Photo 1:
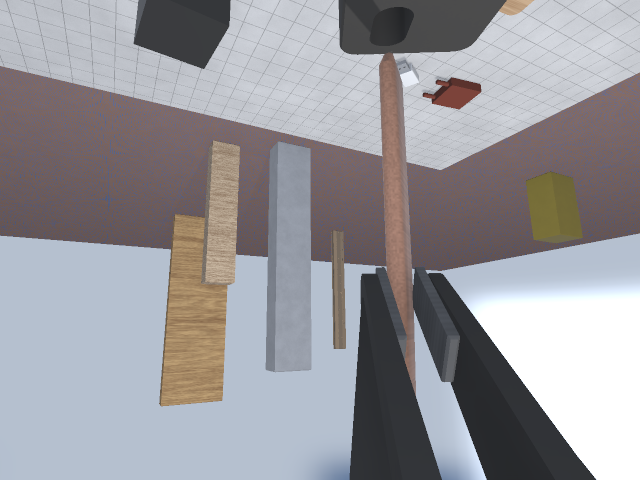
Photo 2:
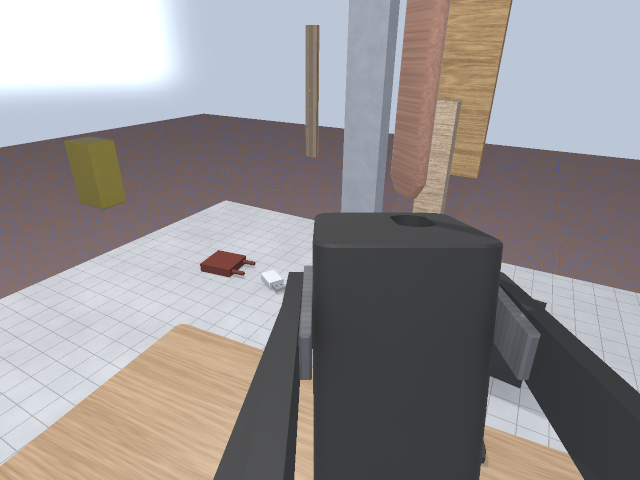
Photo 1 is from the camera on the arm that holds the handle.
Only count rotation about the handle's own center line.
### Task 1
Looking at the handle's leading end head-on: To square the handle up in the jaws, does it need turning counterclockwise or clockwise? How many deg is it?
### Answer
21° counterclockwise

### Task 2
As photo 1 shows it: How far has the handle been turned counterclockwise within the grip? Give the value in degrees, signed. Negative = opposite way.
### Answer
21
